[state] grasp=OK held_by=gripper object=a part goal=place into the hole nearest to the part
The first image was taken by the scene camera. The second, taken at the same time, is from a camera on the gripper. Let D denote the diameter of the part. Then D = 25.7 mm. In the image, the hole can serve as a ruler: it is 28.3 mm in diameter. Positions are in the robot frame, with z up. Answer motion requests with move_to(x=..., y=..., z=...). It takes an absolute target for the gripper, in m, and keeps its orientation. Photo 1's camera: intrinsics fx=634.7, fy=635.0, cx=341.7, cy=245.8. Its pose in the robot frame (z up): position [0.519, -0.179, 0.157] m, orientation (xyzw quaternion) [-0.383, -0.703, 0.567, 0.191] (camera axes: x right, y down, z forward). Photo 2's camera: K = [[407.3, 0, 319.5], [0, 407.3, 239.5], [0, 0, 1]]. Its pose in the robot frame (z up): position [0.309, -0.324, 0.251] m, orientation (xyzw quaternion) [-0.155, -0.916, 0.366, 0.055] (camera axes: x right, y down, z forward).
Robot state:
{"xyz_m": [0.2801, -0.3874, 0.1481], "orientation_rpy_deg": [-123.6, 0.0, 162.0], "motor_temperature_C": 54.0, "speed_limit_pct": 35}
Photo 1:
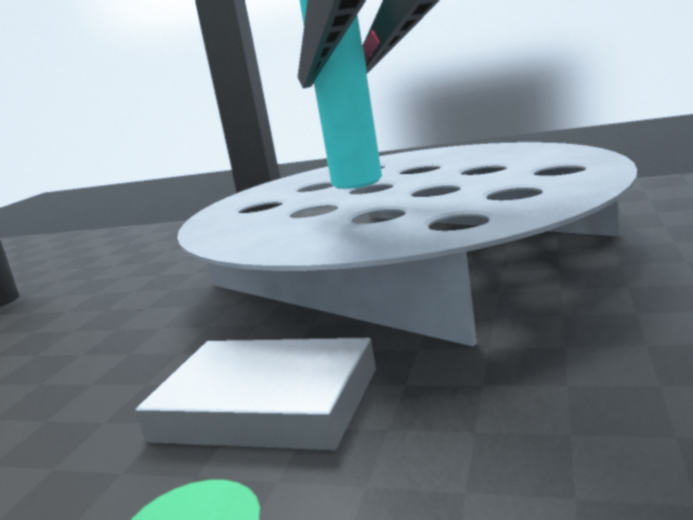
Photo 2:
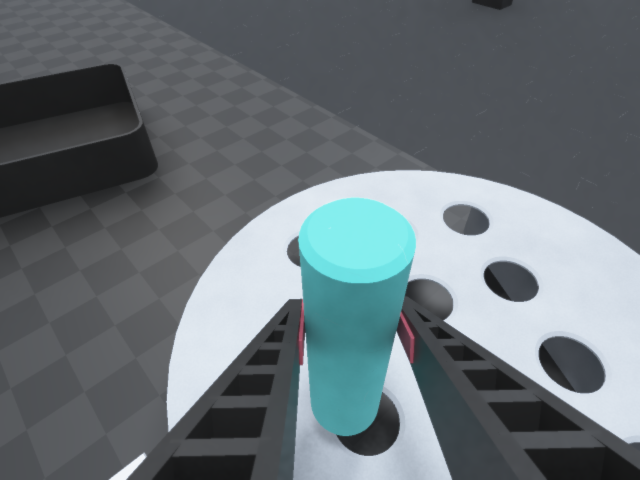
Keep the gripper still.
move_to(x=0.2801, y=-0.3874, z=0.1481)
